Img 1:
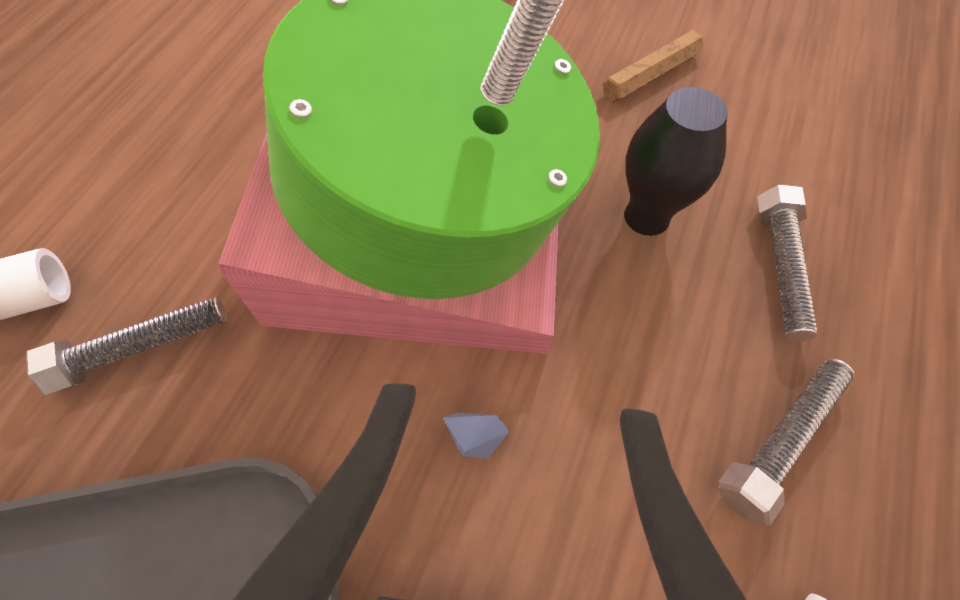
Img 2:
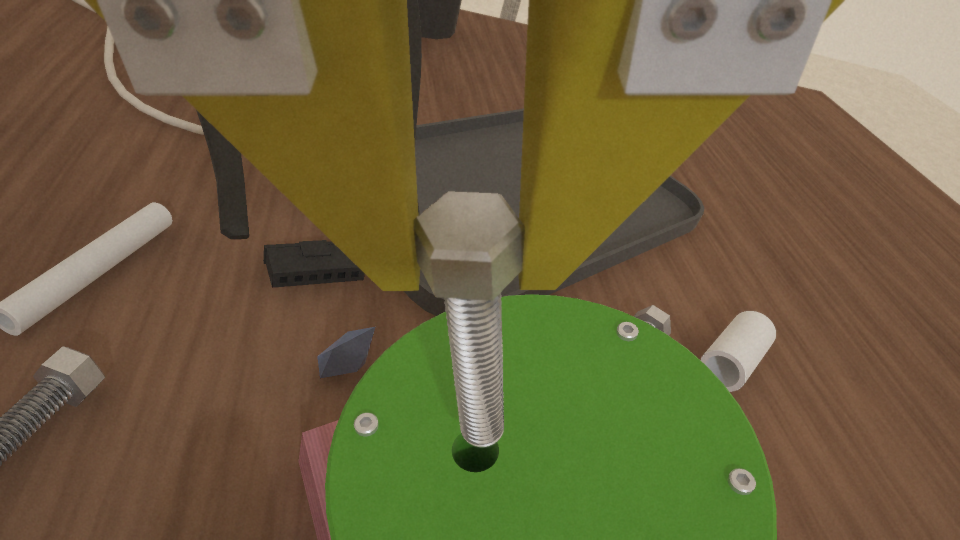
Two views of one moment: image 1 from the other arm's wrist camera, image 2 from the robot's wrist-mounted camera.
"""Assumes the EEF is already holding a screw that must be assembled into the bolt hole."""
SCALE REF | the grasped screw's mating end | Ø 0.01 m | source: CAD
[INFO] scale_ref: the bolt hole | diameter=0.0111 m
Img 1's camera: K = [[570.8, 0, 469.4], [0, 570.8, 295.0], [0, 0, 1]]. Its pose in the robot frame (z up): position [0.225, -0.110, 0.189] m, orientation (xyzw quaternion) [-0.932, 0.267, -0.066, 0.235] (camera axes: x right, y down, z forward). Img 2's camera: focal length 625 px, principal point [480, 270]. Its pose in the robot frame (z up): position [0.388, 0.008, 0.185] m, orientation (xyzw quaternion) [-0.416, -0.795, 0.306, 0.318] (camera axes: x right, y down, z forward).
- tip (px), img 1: [496, 93]
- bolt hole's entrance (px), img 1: [490, 119]
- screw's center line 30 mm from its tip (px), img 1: [539, 3]
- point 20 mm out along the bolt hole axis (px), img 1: [512, 67]
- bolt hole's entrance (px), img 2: [475, 450]
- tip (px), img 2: [482, 428]
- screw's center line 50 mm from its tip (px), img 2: [470, 270]
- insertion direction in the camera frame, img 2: [-0.01, 0.70, 0.71]
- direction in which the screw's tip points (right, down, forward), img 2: [0.04, 0.70, 0.71]
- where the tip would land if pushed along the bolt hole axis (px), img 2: [481, 450]
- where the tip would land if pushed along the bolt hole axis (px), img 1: [486, 117]

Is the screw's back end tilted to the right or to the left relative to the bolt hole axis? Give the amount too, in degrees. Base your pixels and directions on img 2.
left, 3°

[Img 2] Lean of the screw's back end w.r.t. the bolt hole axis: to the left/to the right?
left

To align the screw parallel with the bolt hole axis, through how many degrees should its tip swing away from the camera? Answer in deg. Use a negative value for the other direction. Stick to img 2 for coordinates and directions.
0

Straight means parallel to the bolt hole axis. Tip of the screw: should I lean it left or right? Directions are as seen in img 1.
Right.

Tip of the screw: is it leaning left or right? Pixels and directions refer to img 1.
Left.
